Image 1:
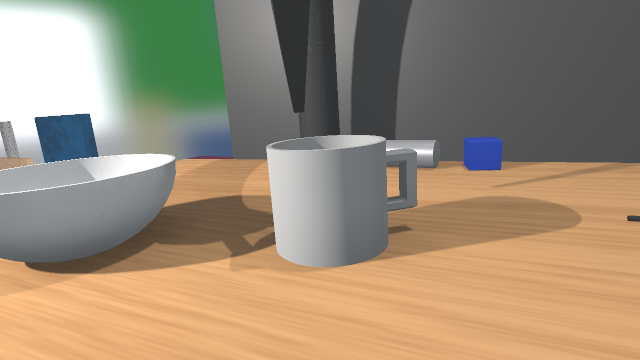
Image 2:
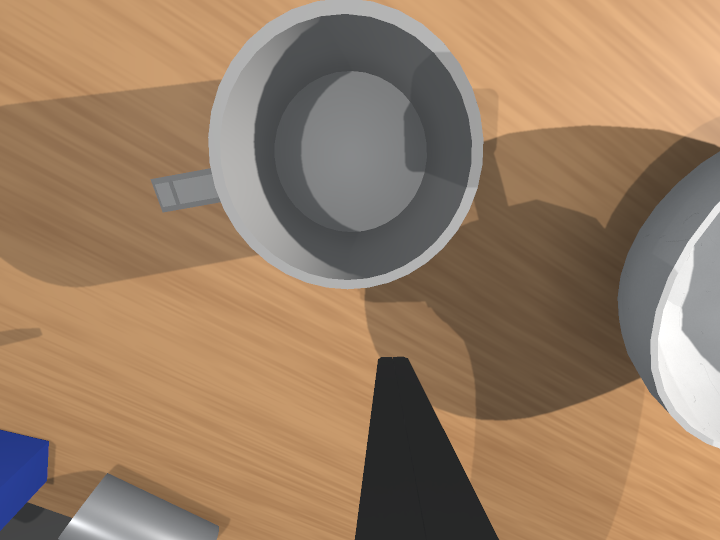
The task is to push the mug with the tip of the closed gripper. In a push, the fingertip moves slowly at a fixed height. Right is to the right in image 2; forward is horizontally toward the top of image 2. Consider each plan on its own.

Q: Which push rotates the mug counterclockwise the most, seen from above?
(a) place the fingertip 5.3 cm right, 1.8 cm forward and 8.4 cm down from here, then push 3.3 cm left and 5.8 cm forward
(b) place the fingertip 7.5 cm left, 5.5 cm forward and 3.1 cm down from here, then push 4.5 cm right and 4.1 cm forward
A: (a)

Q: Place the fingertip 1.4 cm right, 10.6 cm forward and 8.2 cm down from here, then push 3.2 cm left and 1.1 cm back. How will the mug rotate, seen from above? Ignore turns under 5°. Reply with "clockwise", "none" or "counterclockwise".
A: counterclockwise

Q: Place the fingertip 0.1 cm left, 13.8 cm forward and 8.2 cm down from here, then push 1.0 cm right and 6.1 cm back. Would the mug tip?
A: No.

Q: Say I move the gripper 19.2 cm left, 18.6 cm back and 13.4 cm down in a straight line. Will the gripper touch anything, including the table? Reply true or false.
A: true

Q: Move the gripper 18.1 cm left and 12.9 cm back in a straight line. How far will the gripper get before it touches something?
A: All the way

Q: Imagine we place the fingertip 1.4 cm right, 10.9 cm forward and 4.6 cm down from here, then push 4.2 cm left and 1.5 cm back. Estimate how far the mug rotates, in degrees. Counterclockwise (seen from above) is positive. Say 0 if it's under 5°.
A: 22

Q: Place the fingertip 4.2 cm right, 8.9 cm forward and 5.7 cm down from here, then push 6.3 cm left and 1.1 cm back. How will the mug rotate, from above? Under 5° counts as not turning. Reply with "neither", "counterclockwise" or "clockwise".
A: counterclockwise

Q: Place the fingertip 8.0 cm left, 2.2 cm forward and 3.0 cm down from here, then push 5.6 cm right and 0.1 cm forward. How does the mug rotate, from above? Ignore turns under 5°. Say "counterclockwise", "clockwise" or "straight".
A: counterclockwise

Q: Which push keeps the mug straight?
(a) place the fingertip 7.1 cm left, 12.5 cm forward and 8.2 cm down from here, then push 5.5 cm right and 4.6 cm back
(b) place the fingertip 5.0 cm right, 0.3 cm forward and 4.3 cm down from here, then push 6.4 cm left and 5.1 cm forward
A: (b)
